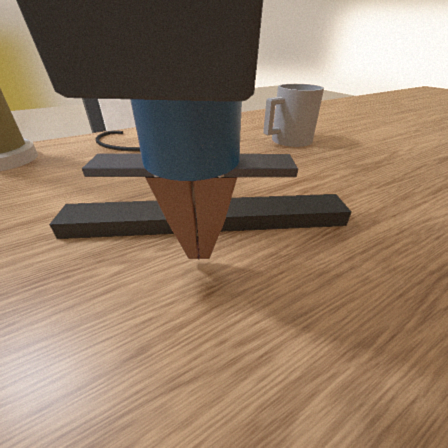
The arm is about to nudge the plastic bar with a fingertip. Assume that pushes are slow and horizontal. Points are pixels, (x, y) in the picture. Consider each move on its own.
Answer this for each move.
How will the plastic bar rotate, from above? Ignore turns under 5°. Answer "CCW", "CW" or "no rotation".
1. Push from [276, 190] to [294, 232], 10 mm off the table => CW
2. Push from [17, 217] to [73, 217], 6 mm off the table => no rotation
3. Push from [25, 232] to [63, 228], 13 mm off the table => no rotation
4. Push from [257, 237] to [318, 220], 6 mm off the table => no rotation
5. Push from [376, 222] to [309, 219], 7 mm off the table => no rotation
